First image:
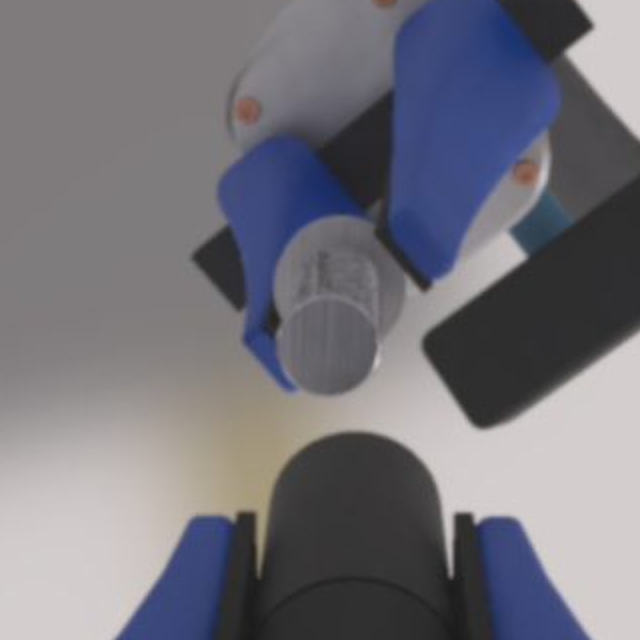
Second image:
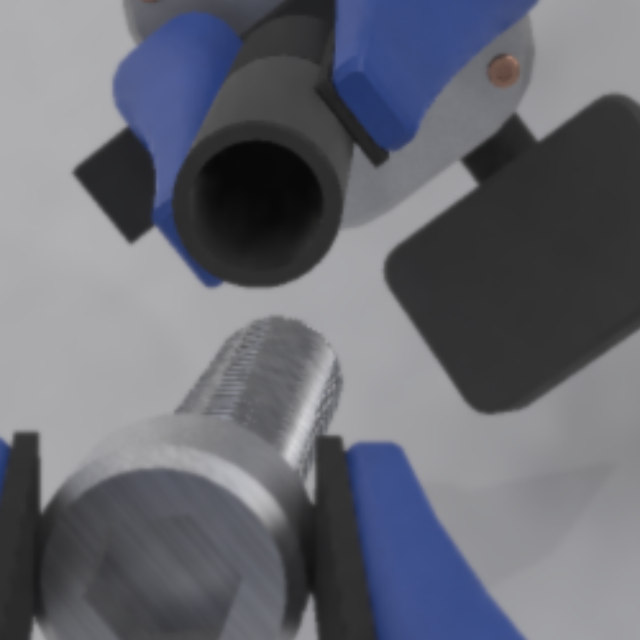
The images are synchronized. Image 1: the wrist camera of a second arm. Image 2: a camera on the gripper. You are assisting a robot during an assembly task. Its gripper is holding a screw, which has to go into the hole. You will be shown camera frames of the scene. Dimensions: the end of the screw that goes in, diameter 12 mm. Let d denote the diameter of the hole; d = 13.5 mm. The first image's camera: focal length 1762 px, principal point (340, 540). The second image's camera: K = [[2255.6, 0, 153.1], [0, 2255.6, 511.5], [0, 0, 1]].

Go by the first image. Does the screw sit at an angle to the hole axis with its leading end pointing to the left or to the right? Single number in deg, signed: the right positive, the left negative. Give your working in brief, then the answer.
Leading end at (328, 347)
50 mm back along its center line: (339, 290)
If it were straight, that would be at (335, 254)
The difference has a component of 5.5 px to the right
At about 7.26 px/mm, that's 5.5 / 7.26 = 0.8 mm
Its tail end leans asin(0.8 / 50) = 1° that way, so its leading end points to the left
=> -1
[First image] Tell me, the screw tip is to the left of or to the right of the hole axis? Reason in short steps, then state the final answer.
Leading end at (328, 347), hole at (355, 512)
Gap along the axis ≈ 24.9 mm
Pushed straight in, it lands at (324, 412)
Its miss has a component of 34.6 px to the left
Scale that way ≈ 10.13 px/mm
Offset = 34.6 / 10.13 = 3.4 mm
=> Left
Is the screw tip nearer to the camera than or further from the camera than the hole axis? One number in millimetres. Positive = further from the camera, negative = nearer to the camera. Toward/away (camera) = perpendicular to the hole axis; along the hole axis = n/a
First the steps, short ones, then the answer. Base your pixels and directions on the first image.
The first image: leading end at (328, 347), hole at (355, 512)
The second image: leading end at (278, 377), hole at (256, 206)
Let g be the gap along the axis, d the offset away from the first image's camera, and s the offset to the right in the first image
s ≈ -3.4 mm
In the first image it looks 18.2 mm out along the axis: 0.34 g - 0.94 d - 0.03 s = 18.2
In the second image it looks 6.8 mm across the axis (right is positive): -0.85 d + 0.53 s = 6.8
Solving: g = 25.3 mm, d = -10.1 mm
=> -10.1
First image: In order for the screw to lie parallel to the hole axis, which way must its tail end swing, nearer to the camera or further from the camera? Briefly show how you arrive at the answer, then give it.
Leading end at (328, 347)
50 mm back along its center line: (339, 290)
If it were straight, that would be at (335, 254)
The difference has a component of 36.2 px further from the camera
At about 7.17 px/mm, that's 36.2 / 7.17 = 5.0 mm
Its tail end leans asin(5.0 / 50) = 6° that way, so its leading end points nearer to the camera
=> Nearer
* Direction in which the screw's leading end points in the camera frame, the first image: [-0.02, 0.26, -0.96]
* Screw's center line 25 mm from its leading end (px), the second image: (241, 444)
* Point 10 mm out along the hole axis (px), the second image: (248, 230)
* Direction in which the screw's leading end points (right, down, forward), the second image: [0.17, -0.27, 0.95]
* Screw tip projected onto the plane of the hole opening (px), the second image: (295, 303)
